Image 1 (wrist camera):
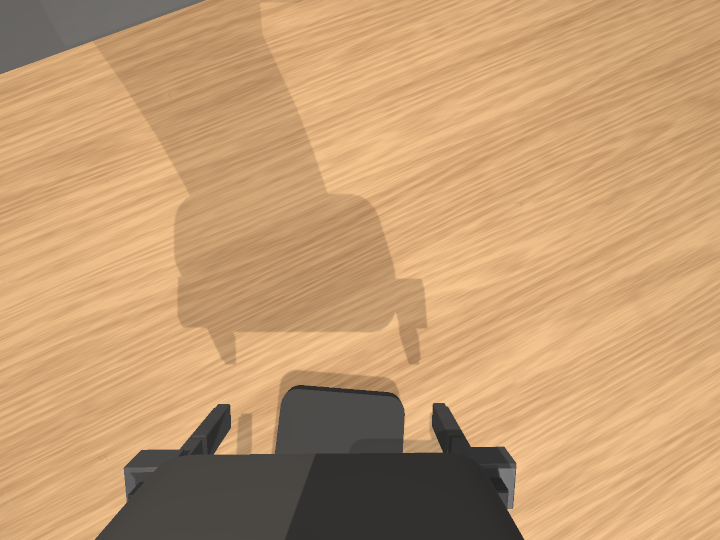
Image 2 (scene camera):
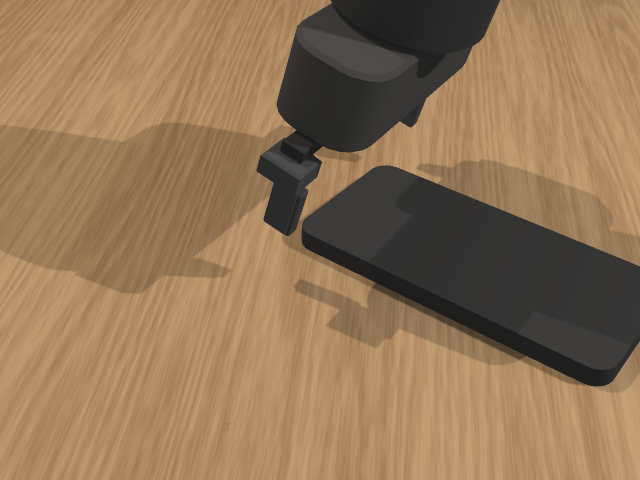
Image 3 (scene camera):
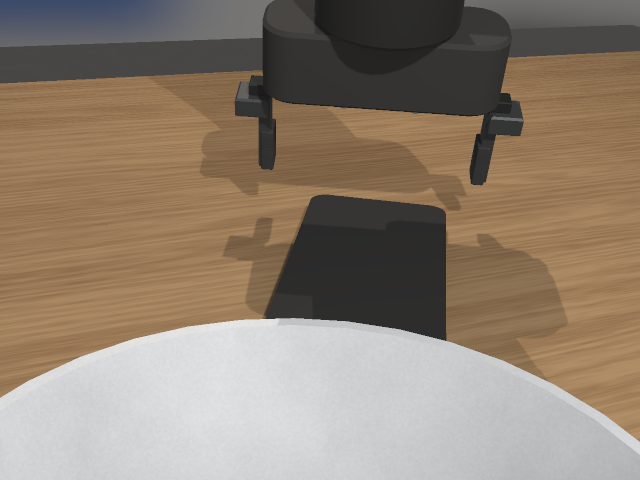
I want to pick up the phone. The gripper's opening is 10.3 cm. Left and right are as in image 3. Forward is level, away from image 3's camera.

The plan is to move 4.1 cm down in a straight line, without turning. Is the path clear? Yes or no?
No
